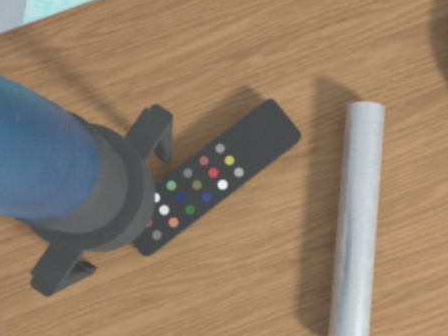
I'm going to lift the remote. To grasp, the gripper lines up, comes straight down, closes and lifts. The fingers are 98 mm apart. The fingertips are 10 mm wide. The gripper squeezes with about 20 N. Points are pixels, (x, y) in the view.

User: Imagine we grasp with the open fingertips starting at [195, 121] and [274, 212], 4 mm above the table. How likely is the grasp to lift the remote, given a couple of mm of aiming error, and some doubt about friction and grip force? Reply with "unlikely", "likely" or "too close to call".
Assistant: likely
